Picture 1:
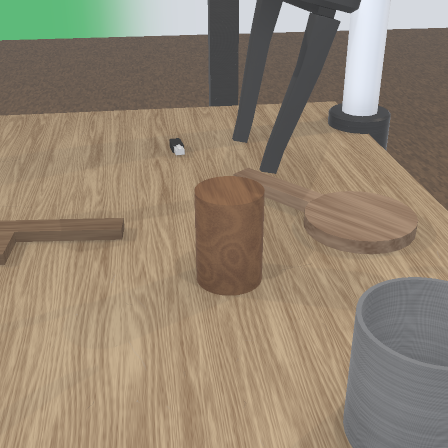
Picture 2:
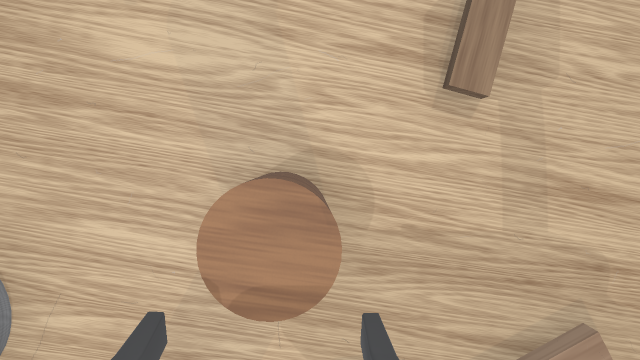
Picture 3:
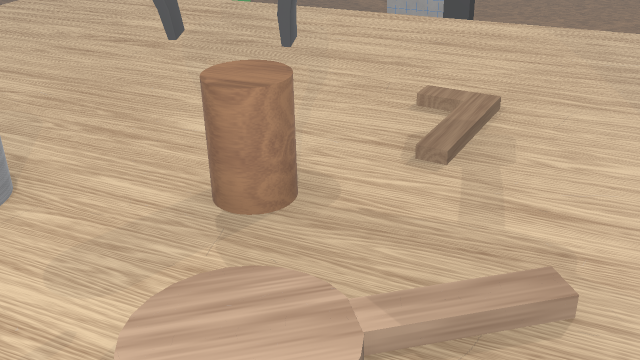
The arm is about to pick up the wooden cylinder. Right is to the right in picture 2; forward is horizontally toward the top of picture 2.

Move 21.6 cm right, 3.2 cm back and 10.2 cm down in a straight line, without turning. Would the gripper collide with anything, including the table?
No.
